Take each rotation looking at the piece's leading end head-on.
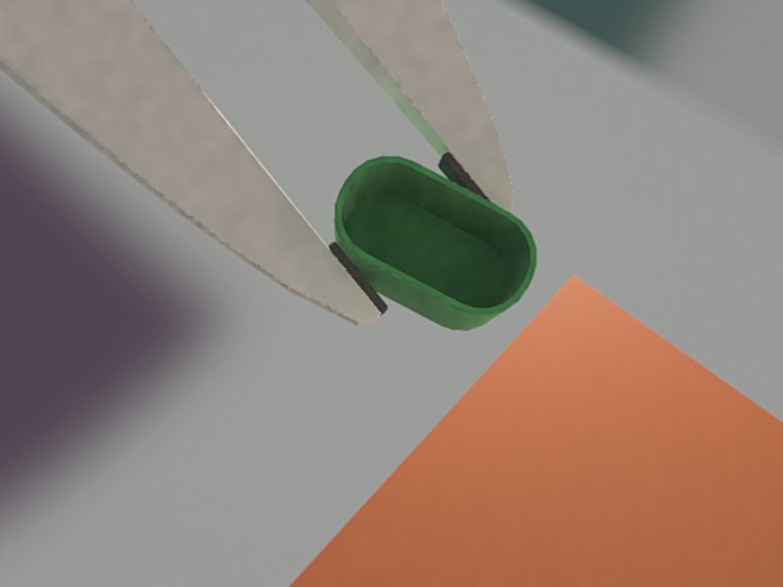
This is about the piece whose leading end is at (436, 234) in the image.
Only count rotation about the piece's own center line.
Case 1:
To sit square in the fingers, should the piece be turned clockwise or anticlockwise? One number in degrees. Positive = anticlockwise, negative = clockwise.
-23
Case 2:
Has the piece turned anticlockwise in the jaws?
yes
